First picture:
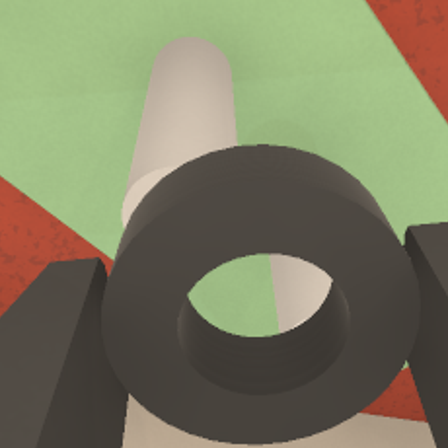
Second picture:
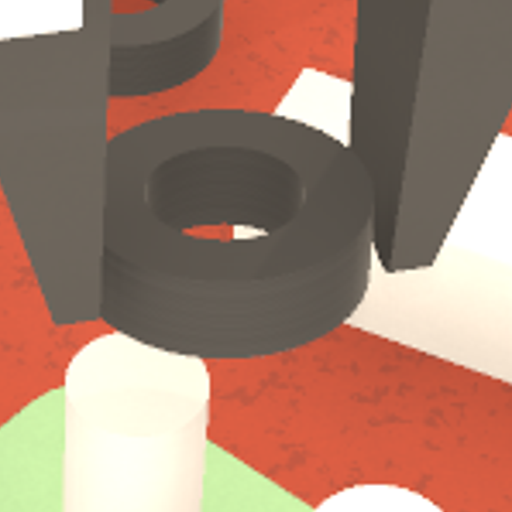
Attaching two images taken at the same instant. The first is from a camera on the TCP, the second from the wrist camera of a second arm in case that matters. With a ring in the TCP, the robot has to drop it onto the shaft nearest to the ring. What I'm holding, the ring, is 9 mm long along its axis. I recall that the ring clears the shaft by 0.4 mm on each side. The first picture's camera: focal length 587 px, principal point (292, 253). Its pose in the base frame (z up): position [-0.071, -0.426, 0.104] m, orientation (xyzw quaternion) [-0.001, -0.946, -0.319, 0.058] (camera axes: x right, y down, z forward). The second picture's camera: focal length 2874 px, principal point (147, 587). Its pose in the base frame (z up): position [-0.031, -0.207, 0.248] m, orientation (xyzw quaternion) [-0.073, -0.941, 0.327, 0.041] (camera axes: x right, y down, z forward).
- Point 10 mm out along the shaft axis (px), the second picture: (140, 309)

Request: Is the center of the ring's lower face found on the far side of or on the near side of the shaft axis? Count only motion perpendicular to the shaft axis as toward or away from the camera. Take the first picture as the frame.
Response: Near side

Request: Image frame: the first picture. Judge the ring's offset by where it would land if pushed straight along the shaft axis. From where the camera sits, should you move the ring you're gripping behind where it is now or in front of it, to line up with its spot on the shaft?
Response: Behind
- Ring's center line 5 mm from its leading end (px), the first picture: (262, 304)
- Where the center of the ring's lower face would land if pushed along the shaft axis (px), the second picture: (216, 364)
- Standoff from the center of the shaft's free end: 12.7 mm
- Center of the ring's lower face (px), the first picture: (259, 276)
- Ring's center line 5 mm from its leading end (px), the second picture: (224, 226)

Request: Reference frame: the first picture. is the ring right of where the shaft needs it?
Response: yes
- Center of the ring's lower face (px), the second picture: (223, 270)
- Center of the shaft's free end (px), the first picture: (183, 218)
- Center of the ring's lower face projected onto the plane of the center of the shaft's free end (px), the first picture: (251, 206)
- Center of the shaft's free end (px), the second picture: (137, 383)

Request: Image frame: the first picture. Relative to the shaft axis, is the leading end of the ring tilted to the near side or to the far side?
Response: Far side
